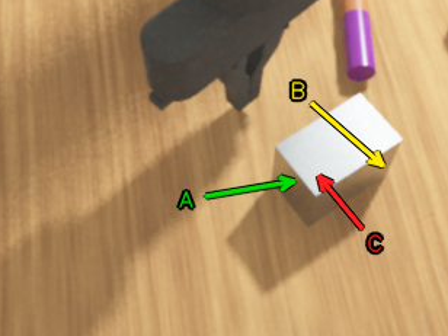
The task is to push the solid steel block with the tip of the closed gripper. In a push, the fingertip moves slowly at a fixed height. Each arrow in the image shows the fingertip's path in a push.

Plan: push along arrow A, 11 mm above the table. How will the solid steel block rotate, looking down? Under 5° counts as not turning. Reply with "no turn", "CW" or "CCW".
no turn
